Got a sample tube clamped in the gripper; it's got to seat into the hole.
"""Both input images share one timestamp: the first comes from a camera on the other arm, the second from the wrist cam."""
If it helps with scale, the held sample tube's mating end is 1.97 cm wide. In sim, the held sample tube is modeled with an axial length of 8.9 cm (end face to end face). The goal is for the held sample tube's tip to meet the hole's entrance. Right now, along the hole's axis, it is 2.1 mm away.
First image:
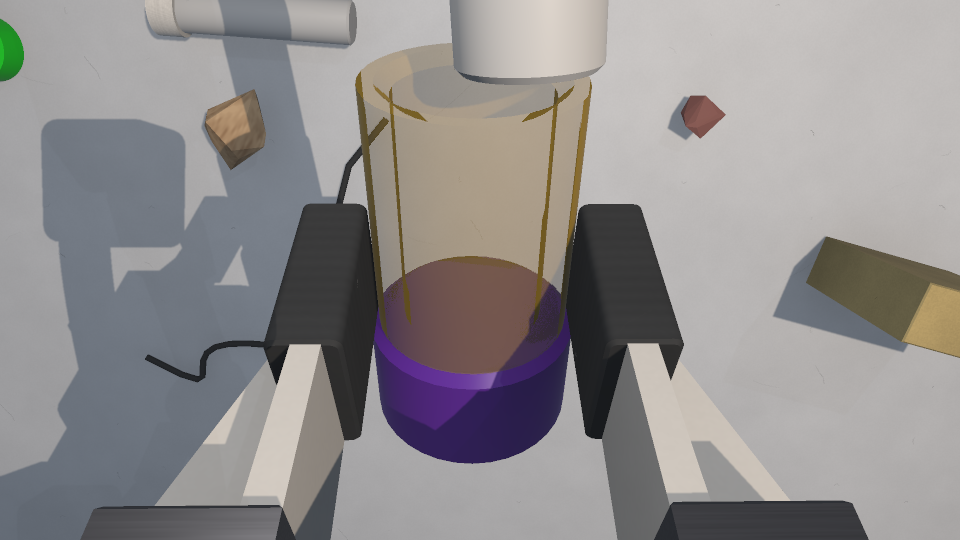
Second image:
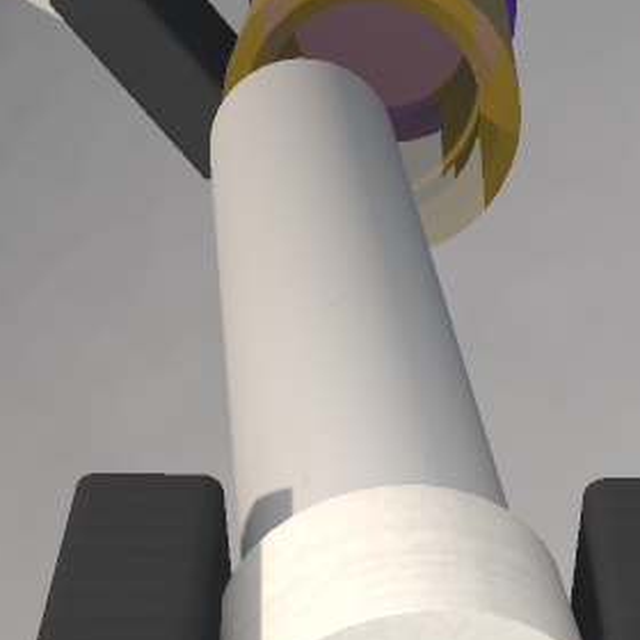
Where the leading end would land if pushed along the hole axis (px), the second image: (303, 139)
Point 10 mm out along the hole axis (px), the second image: (369, 150)
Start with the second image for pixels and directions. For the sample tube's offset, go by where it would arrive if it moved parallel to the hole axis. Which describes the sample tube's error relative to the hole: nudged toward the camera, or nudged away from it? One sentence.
It's nudged away from the camera.
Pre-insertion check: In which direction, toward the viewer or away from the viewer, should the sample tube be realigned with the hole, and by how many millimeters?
Toward the viewer, 3.7 mm
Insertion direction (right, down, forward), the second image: [-0.01, -0.59, 0.81]
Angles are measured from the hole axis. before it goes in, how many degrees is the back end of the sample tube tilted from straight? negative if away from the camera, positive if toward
-3°
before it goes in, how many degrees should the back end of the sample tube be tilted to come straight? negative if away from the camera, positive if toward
+3°
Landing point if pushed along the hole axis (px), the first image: (528, 86)
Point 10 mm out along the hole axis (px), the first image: (474, 1)
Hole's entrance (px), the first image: (473, 78)
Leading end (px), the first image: (529, 70)
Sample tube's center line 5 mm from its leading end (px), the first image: (528, 30)
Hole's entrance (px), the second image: (372, 118)
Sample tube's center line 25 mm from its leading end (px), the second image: (323, 257)
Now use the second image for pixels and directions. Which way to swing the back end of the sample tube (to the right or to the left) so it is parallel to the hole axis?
Left
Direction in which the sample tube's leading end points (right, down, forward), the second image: [-0.16, -0.65, 0.75]
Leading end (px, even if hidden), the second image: (302, 146)
